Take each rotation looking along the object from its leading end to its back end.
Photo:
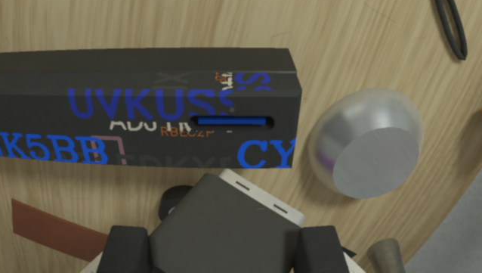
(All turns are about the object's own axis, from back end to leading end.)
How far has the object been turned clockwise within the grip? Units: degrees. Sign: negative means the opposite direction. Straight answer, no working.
-15
